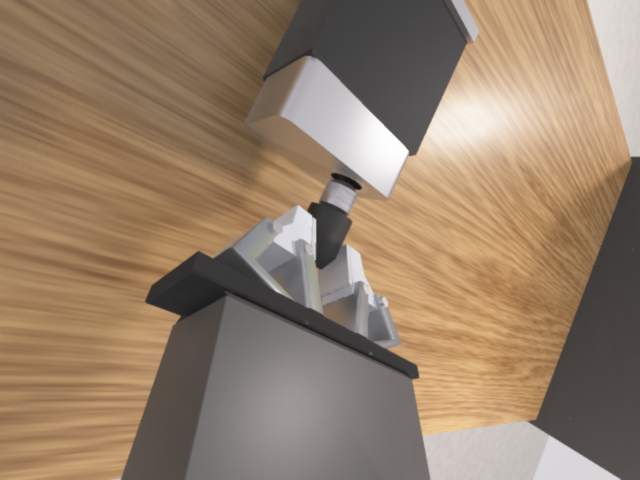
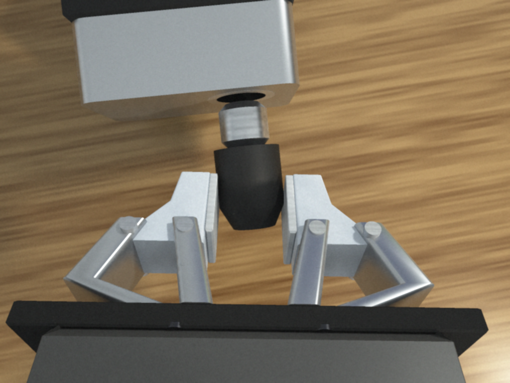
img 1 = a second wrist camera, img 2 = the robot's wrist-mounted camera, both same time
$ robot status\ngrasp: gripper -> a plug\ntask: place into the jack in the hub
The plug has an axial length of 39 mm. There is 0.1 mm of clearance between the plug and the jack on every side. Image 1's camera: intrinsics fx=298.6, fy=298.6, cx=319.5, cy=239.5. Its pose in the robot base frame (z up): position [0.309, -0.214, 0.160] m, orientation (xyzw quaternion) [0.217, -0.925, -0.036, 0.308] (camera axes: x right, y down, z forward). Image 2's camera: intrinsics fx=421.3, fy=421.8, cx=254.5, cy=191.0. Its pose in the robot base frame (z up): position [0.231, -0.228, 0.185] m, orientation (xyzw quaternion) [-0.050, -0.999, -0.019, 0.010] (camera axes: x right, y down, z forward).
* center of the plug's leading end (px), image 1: (344, 185)
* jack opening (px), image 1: (346, 181)
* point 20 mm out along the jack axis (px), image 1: (327, 220)
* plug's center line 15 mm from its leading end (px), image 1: (330, 214)
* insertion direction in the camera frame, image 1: [0.42, -0.90, 0.07]
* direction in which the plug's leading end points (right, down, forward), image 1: [0.42, -0.90, 0.06]
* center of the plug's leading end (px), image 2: (241, 103)
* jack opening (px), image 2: (241, 97)
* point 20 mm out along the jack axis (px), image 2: (247, 160)
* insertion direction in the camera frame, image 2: [-0.10, -0.99, -0.04]
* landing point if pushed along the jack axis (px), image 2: (241, 97)
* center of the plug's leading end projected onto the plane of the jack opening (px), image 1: (346, 181)

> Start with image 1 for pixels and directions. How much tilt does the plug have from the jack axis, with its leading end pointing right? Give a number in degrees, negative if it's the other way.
0

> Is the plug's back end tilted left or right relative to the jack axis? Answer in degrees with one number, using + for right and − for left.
0
